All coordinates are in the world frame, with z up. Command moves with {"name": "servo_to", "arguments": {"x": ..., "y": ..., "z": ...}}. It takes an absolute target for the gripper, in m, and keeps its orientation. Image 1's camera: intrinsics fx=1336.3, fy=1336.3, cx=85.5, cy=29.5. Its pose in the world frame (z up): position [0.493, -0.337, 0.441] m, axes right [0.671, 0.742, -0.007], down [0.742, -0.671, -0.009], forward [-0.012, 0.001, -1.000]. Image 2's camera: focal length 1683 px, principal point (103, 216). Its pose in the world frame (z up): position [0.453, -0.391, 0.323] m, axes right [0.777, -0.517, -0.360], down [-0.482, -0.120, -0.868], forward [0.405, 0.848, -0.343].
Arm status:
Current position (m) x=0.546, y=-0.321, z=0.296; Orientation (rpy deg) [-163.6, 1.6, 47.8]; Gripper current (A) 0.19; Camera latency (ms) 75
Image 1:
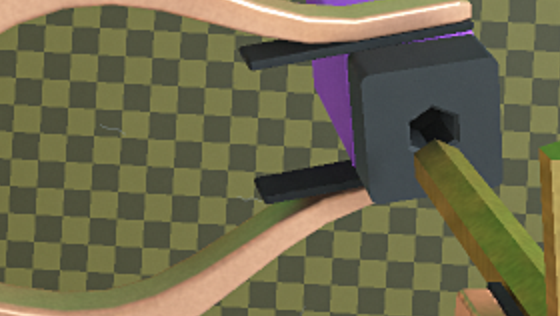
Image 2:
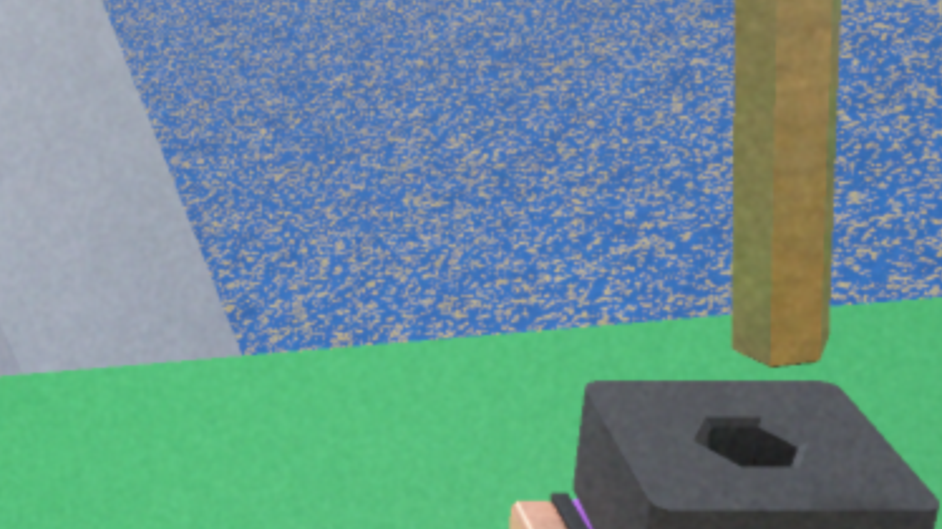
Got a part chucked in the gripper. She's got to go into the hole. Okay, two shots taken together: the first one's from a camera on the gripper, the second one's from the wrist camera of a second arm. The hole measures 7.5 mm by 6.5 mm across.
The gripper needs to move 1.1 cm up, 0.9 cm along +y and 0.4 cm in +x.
{"name": "servo_to", "arguments": {"x": 0.550, "y": -0.312, "z": 0.307}}
